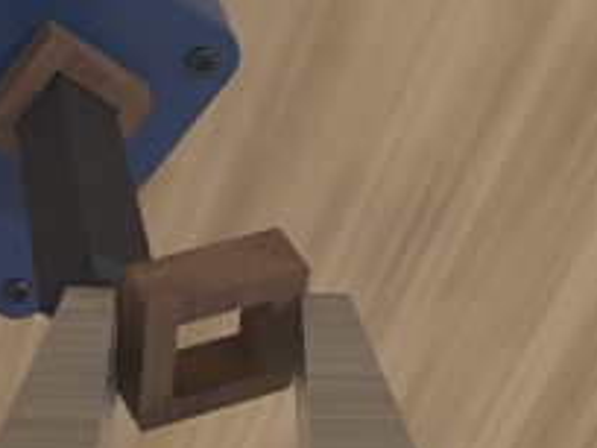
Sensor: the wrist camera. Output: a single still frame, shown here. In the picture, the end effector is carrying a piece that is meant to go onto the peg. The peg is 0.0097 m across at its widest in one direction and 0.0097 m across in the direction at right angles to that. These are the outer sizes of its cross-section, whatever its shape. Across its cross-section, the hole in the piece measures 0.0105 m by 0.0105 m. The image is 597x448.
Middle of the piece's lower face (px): [195, 308]

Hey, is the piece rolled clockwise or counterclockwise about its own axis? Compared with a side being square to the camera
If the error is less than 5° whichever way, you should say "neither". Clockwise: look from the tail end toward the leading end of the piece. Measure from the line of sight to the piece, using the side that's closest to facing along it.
Clockwise
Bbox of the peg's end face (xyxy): [58, 272, 143, 343]
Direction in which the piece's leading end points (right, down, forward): [-0.43, -0.67, 0.60]

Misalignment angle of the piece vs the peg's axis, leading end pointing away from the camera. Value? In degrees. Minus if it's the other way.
-14.9

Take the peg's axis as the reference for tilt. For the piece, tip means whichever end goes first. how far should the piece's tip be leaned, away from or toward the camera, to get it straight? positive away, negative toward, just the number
+14.9°
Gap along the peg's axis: 16 mm

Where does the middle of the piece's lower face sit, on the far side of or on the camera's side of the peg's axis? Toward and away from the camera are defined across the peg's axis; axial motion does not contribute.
Camera's side

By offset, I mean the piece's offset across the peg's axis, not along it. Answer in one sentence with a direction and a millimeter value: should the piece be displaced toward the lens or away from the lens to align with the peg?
It should be displaced 8 mm away from the lens.

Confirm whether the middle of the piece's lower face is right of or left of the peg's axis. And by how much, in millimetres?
Right, 10 mm

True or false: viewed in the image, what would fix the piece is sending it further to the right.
False

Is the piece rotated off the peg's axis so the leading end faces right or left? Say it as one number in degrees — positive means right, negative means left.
-14.5

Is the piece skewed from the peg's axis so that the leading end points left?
Yes
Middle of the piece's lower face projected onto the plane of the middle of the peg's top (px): [174, 232]
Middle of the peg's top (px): [101, 308]
